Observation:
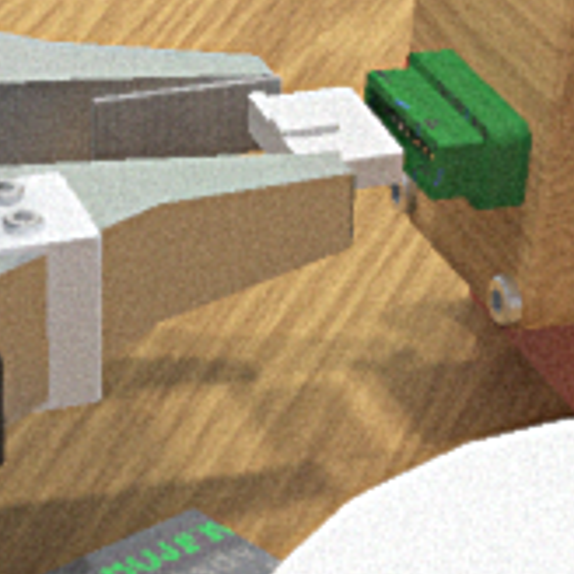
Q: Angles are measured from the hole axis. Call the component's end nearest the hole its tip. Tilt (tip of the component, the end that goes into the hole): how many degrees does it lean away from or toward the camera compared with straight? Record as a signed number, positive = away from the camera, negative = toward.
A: -4°

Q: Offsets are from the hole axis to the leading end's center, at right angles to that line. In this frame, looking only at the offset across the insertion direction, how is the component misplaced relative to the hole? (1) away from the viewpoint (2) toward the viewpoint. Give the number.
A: 2

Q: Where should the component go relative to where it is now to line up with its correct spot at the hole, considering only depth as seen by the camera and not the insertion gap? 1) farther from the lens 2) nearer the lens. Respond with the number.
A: 1

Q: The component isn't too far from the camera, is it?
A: No, it isn't.
